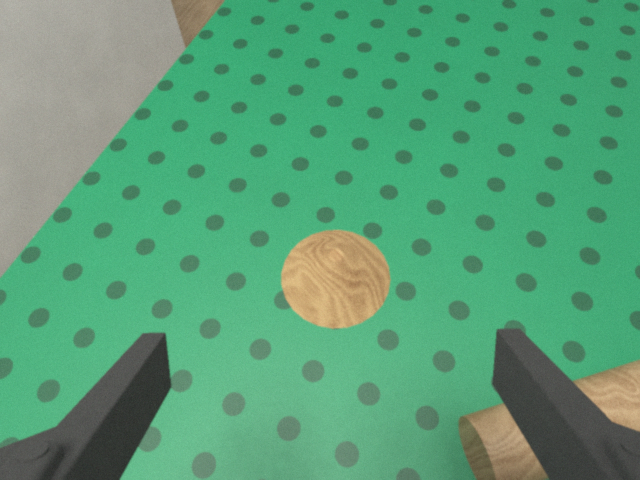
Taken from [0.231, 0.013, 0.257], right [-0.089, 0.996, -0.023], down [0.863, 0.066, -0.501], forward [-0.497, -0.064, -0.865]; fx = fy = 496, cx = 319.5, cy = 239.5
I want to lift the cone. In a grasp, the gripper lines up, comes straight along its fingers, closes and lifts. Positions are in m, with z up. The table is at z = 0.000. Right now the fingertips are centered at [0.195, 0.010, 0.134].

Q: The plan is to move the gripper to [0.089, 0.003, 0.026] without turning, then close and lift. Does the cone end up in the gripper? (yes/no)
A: no
